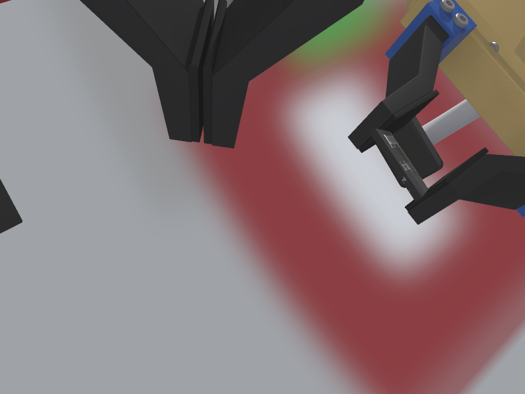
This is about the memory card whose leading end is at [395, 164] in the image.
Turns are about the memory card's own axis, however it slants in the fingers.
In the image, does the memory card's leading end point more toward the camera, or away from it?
toward
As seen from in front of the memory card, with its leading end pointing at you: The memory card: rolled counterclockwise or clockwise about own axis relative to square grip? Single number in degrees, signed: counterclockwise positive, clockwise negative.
-5
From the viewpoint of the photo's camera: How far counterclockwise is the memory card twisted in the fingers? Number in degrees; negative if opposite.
-5
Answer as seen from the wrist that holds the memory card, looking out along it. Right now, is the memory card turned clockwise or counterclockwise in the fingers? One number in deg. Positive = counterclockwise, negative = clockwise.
5
